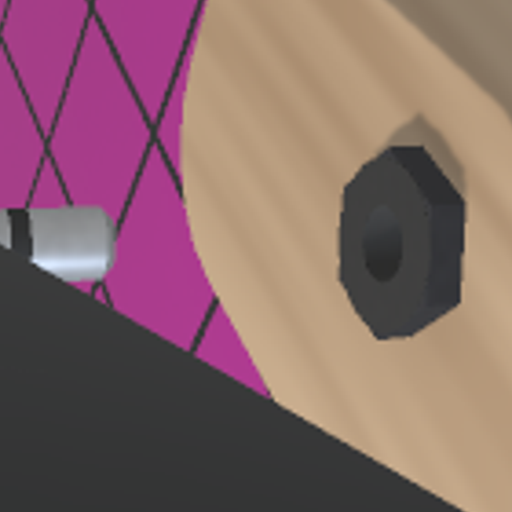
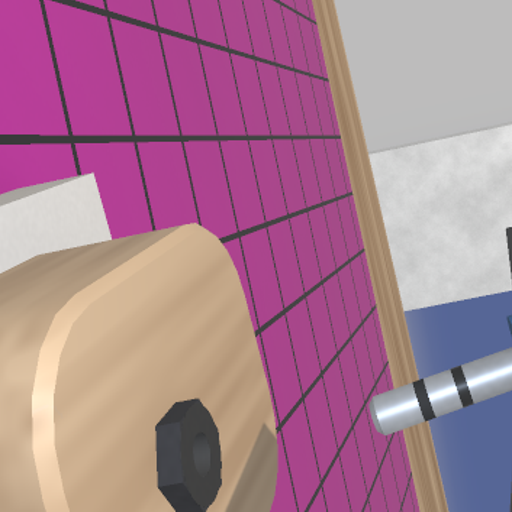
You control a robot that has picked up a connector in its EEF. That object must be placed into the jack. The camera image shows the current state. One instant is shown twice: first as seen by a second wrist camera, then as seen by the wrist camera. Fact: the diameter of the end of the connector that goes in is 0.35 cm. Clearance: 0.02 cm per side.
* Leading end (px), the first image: (109, 242)
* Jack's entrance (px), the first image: (383, 244)
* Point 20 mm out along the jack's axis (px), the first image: (25, 267)
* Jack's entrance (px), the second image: (201, 454)
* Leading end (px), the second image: (373, 417)
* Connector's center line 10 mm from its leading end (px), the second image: (481, 379)
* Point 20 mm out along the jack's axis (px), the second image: (425, 412)
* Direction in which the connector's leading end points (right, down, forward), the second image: [-0.94, 0.32, -0.06]
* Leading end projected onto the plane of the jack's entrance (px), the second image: (206, 449)
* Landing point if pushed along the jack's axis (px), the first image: (373, 225)
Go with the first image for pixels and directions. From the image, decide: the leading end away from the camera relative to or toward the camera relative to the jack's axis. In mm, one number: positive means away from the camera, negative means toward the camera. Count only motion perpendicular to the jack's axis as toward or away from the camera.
0.9
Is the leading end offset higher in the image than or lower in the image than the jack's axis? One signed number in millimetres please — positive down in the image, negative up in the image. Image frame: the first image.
-1.0
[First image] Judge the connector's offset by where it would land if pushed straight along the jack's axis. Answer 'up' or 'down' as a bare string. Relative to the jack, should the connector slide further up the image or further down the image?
down
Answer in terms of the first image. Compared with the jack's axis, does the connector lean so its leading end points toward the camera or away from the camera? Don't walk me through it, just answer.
Toward
